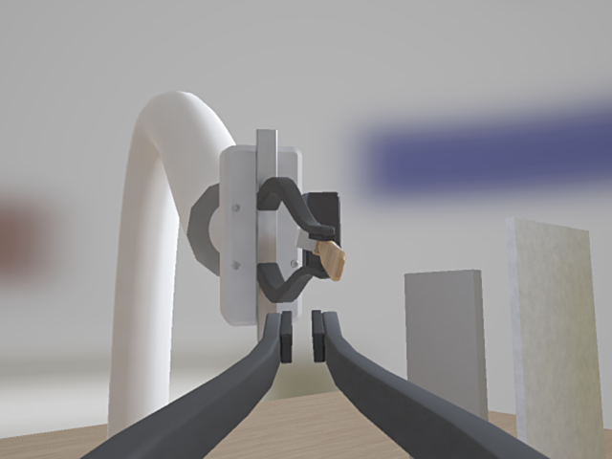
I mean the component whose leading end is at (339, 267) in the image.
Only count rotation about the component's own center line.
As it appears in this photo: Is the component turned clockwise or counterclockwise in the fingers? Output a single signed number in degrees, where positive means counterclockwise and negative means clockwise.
-14
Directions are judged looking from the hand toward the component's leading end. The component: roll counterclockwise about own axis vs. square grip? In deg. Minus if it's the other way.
14
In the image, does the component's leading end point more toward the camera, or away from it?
Toward
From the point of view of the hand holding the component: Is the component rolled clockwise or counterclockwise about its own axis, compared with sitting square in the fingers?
Counterclockwise
